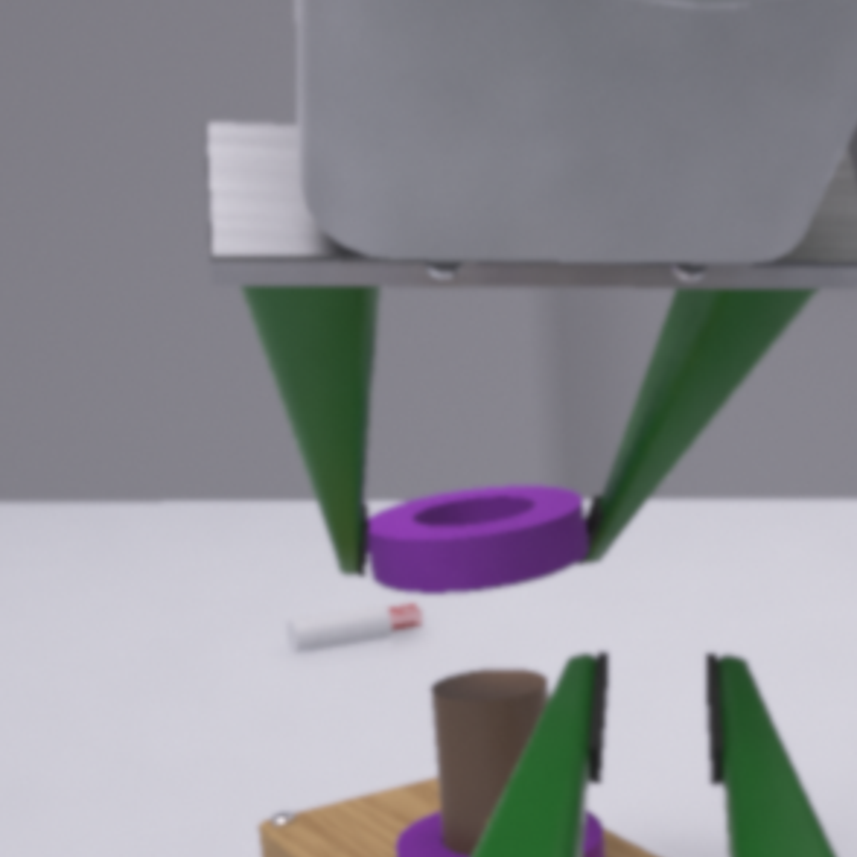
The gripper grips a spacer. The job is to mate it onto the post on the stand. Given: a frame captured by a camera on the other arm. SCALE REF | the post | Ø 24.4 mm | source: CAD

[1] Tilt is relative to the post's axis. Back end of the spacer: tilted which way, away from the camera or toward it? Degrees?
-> Toward the camera, 4°

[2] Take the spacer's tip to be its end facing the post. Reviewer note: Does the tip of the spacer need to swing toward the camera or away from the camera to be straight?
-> The tip needs to swing 4° toward the camera.

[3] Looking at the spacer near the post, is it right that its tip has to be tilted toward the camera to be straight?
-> Yes

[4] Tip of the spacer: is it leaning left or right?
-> Right.
